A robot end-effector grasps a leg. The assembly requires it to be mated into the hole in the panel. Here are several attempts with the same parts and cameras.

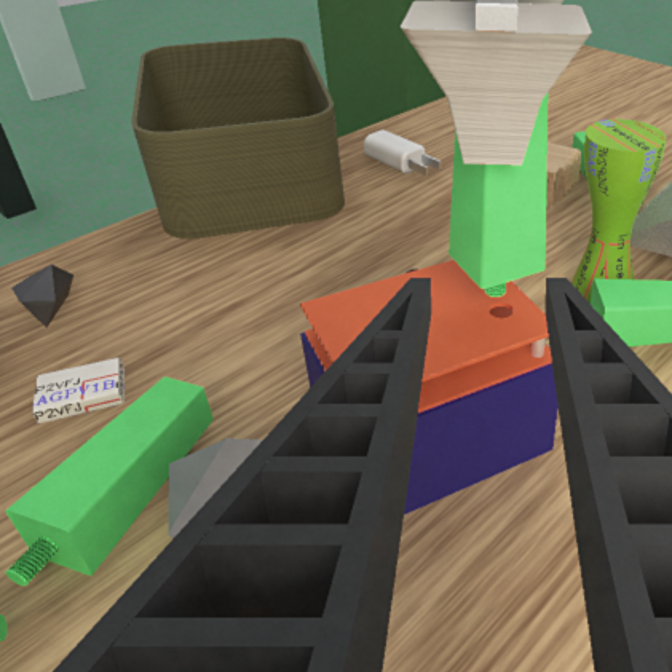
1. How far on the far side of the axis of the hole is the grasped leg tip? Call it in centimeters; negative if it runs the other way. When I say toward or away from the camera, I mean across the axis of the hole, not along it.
0.12

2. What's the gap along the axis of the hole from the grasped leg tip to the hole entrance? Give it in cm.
0.77 cm

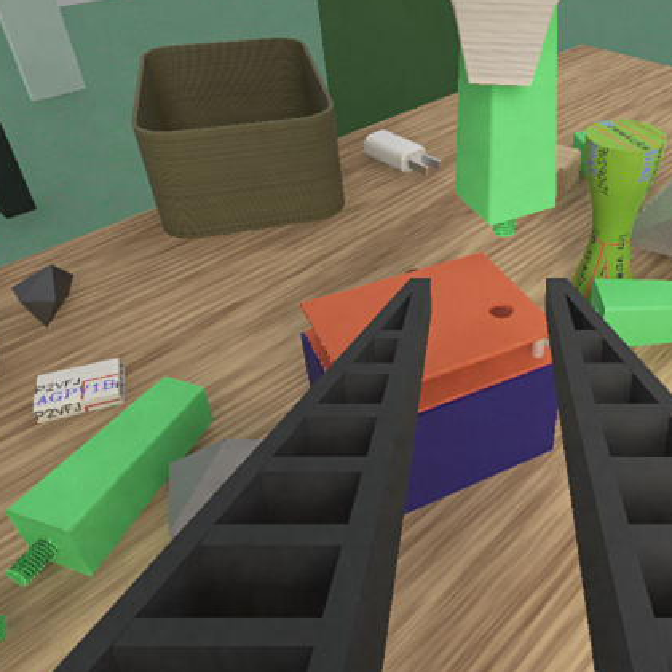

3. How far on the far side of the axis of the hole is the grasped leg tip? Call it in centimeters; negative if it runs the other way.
0.61

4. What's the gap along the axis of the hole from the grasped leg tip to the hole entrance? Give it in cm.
3.01 cm

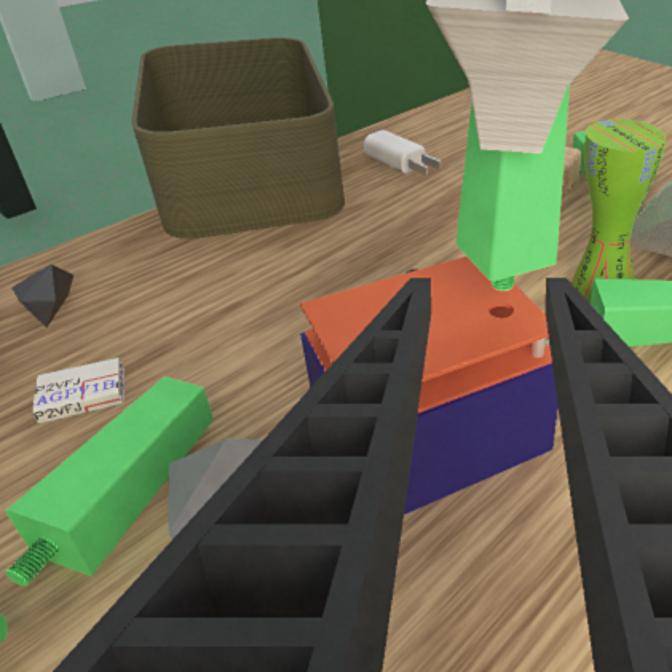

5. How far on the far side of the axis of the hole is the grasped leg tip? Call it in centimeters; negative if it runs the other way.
-0.50

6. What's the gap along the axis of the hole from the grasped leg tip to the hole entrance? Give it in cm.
1.50 cm

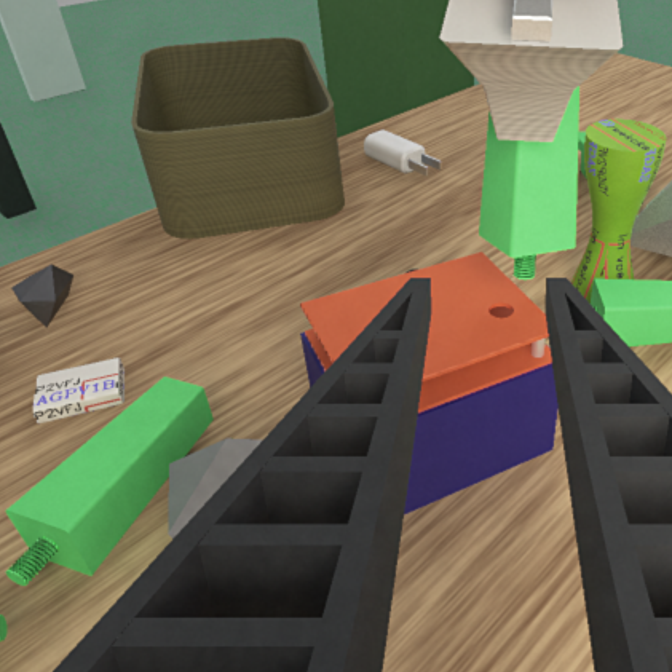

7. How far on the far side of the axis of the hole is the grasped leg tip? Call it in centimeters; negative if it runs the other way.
0.25

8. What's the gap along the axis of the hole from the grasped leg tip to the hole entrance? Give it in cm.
1.42 cm

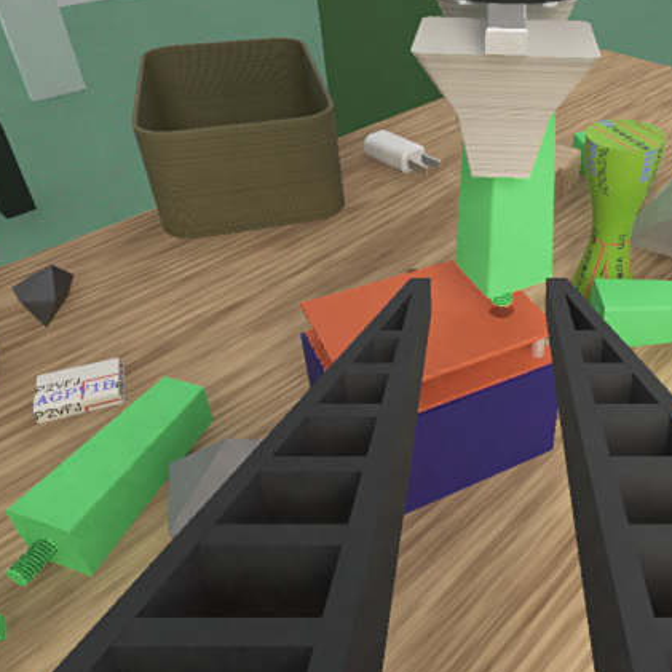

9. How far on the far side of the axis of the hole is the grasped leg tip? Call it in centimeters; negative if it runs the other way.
0.00

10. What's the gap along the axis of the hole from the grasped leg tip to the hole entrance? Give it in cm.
0.46 cm

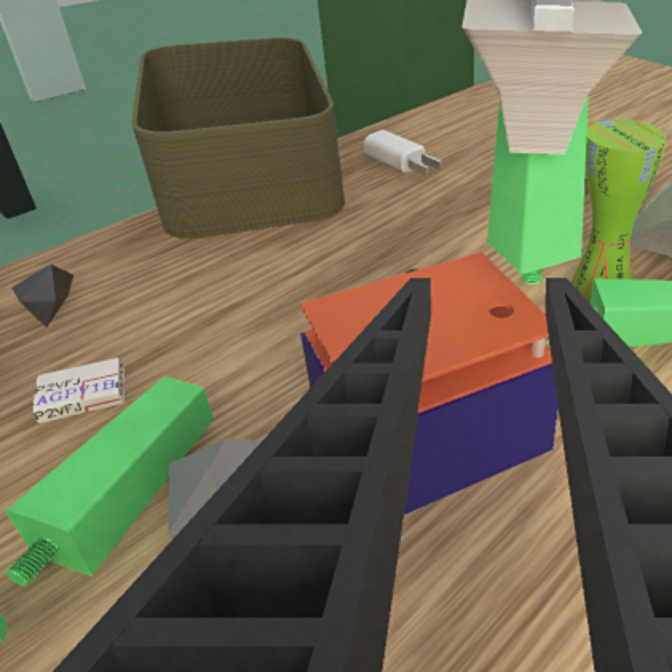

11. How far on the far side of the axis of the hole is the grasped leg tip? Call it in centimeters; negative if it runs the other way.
1.20

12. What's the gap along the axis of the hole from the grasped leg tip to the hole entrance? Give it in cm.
0.66 cm

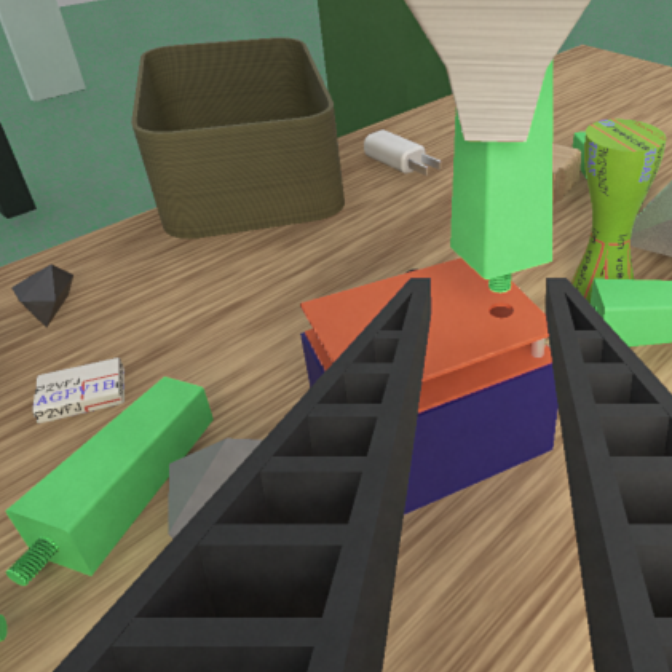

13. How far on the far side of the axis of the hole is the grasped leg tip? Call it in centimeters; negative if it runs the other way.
-0.91

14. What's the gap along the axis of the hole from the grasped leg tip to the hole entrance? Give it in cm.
1.69 cm

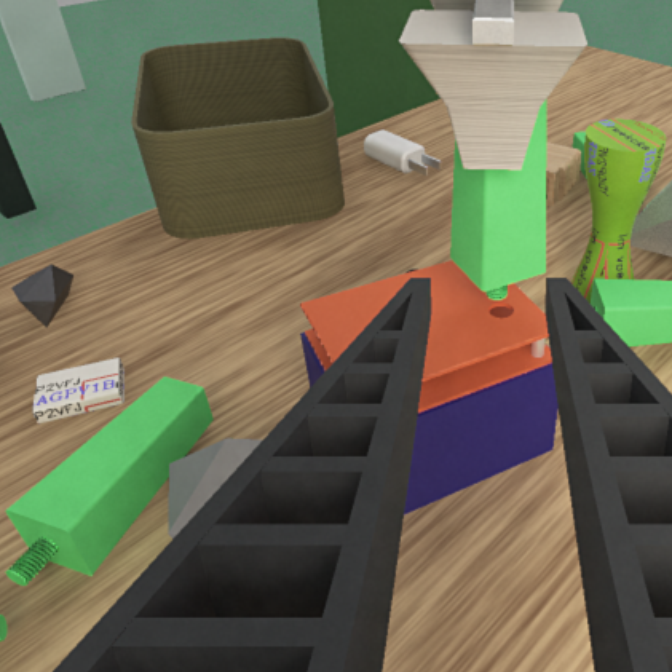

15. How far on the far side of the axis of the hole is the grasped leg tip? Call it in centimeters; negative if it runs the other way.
0.20

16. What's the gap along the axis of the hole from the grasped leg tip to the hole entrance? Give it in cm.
0.57 cm
